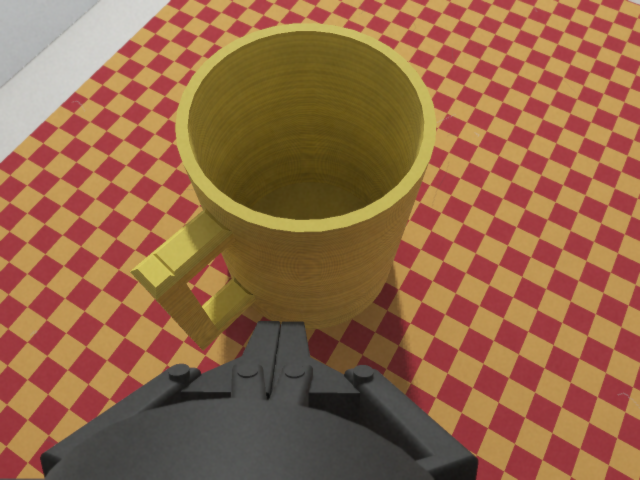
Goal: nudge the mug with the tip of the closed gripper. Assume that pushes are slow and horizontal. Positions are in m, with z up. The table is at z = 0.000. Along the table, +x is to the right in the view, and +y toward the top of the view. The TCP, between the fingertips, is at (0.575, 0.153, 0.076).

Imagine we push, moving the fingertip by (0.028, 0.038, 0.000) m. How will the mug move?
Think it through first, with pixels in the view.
The push goes from (281, 336) to (375, 216).
In the view, it goes mostly up.
The center of mass is at (297, 216). Projected to the push's height, it's at (294, 166).
The push's line passes right of the center of mass.
Pushing up, right of the center of mass, turns it counterclockwise.
Answer: It slides, and turns counterclockwise by about 20° (seen from above).
